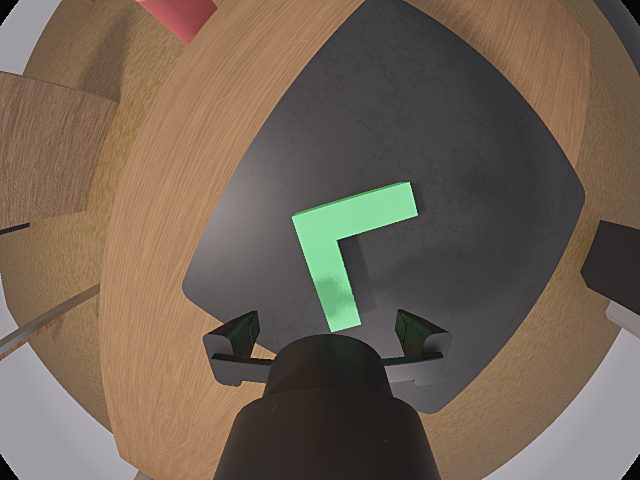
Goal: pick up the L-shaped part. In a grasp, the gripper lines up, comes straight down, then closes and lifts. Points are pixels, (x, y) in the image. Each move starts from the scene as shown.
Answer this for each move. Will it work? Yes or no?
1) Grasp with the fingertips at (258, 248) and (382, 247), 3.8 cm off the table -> No
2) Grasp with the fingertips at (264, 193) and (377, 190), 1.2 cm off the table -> No
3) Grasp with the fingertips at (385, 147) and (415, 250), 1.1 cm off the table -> Yes
